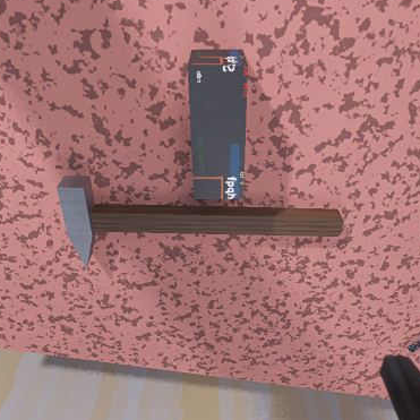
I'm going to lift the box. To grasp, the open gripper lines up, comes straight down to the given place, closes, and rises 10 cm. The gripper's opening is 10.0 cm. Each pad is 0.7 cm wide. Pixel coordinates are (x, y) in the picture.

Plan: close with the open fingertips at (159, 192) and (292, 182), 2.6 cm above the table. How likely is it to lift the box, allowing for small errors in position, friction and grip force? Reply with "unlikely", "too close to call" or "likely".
too close to call
